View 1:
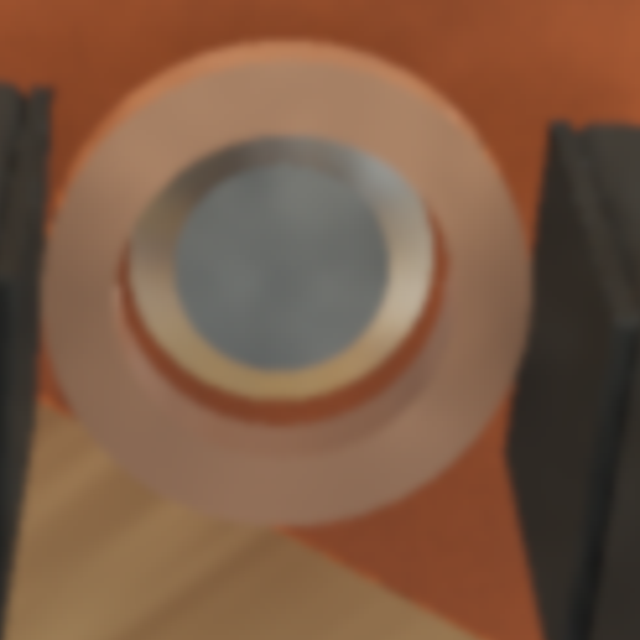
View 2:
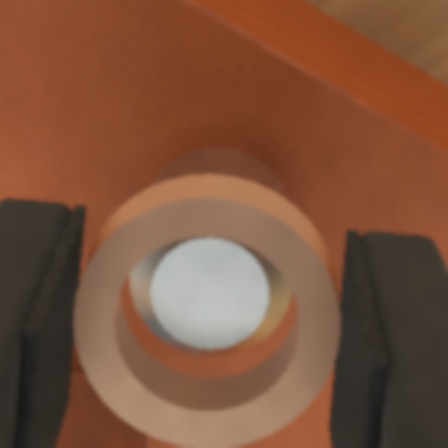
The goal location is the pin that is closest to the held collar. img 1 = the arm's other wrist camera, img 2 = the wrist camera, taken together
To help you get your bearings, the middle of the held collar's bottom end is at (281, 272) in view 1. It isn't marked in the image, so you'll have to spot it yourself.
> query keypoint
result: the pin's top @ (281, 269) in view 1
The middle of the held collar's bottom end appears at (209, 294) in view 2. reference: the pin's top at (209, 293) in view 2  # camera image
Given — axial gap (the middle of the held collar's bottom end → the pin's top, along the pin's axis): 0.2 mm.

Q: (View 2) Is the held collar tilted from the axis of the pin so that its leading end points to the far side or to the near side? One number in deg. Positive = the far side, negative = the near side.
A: 0
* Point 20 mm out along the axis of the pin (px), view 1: (301, 429)
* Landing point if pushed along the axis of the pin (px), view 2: (209, 293)
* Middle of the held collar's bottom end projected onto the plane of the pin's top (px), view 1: (281, 271)

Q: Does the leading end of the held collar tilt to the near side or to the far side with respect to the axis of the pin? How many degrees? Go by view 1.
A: 0°
